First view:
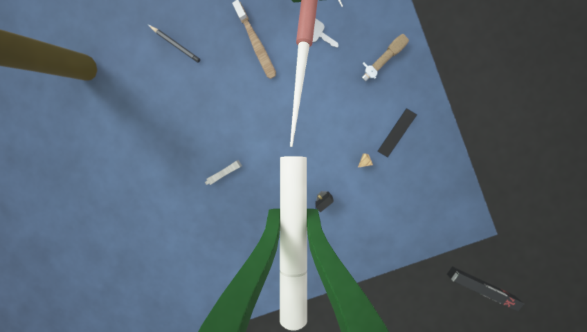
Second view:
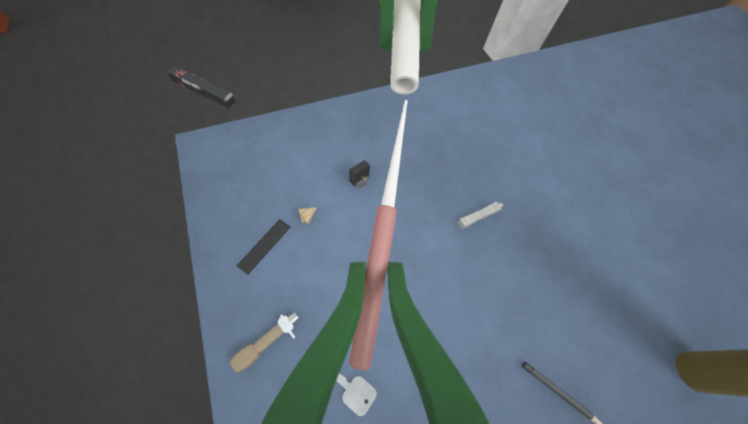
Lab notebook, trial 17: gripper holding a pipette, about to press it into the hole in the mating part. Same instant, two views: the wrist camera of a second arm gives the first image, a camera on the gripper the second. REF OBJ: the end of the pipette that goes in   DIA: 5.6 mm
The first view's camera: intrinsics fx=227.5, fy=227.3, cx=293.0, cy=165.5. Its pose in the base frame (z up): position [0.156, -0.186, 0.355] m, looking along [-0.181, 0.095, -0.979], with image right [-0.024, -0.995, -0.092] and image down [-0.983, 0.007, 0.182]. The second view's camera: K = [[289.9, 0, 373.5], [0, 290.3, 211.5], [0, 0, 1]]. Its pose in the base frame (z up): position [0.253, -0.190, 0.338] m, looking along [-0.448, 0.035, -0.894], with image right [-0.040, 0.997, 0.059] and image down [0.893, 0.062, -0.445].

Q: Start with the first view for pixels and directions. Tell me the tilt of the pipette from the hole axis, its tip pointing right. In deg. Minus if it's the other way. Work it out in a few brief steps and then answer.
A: Tip at (291, 146)
50 mm back along its center line: (303, 50)
If it were straight, that would be at (291, 50)
The difference has a component of 12.0 px right
At about 1.94 px/mm, that's 12.0 / 1.94 = 6.2 mm
Its rear end leans asin(6.2 / 50) = 7° that way, so its tip points left
=> -7
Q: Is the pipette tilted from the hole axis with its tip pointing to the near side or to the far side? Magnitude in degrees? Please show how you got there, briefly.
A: Tip at (291, 146)
50 mm back along its center line: (303, 50)
If it were straight, that would be at (291, 50)
The difference has a component of 1.1 px to the near side
At about 1.08 px/mm, that's 1.1 / 1.08 = 1.0 mm
Its rear end leans asin(1.0 / 50) = 1° that way, so its tip points to the far side
=> 1° to the far side
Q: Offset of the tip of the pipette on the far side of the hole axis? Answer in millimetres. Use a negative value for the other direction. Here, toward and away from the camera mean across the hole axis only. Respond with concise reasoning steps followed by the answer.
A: The first view: tip at (291, 146), hole at (293, 157)
The second view: tip at (406, 100), hole at (404, 85)
Let g be the gap along the axis, d the offset away from the first view's camera, and s the offset to the right in the first view
s ≈ -1.1 mm
In the first view it looks 5.6 mm out along the axis: 1.0 g - 0.08 d = 5.6
In the second view it looks 6.7 mm out along the axis: 0.8 g + 0.6 d - 0.02 s = 6.7
Solving: g = 5.9 mm, d = 3.3 mm
=> 3.3
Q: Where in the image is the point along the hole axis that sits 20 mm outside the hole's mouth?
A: (293, 117)
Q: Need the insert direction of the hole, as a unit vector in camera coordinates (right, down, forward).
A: [0.00, 1.00, -0.05]
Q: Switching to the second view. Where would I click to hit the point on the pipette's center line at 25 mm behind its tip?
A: (397, 148)
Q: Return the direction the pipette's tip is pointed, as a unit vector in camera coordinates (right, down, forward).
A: [0.18, -0.95, 0.24]
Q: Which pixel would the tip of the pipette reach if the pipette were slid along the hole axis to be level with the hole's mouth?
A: (406, 89)
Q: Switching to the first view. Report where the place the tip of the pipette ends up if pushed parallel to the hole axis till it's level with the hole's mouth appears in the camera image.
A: (291, 158)
